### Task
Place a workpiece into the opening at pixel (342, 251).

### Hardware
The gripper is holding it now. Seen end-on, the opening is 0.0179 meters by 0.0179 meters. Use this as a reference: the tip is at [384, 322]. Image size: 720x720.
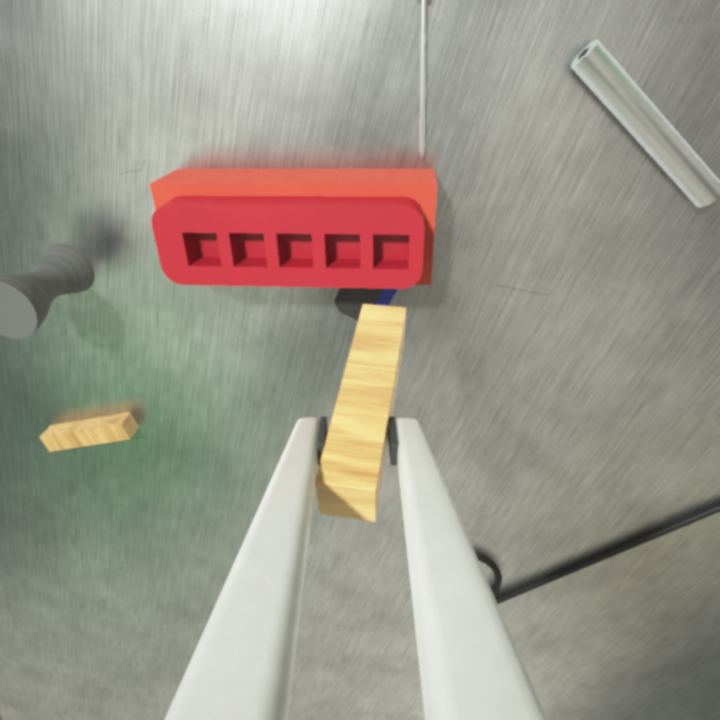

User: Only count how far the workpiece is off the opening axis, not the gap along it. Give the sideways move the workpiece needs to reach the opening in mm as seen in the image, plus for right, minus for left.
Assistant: -22.9 mm

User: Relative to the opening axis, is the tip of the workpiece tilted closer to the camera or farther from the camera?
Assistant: Closer

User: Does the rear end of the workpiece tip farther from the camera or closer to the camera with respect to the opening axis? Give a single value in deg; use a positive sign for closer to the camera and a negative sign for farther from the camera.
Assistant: -13

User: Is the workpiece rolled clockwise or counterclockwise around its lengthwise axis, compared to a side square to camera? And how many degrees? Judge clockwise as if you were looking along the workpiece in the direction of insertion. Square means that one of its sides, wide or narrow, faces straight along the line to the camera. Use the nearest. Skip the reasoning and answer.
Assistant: Counterclockwise, 9°

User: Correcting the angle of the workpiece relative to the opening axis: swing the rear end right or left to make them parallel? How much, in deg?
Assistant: Right, 3°

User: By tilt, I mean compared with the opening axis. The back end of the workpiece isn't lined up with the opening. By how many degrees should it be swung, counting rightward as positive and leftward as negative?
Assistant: +3°

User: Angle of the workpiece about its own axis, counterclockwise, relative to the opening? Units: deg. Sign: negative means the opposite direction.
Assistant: -1

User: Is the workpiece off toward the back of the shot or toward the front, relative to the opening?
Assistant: Toward the front

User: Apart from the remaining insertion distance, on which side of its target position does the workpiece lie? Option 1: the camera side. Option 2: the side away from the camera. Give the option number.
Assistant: 1

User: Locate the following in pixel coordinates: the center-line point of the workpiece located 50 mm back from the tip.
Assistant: [361, 432]

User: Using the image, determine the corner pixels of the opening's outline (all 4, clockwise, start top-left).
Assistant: [324, 234], [360, 234], [360, 268], [325, 268]

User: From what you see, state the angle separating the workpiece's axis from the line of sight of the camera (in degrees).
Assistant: 40°

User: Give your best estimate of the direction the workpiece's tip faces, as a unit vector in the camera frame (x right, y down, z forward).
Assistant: [0.17, -0.68, 0.71]

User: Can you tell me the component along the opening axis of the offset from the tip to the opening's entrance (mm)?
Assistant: 84.7 mm

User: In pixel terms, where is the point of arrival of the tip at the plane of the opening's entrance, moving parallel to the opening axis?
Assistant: [391, 244]

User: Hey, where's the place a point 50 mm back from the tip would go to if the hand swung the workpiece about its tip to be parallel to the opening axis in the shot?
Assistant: [376, 406]
